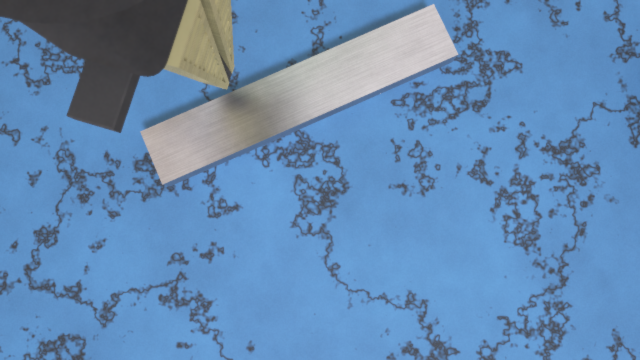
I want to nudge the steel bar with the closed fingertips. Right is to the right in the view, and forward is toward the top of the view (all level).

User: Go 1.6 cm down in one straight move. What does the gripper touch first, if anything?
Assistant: Nothing
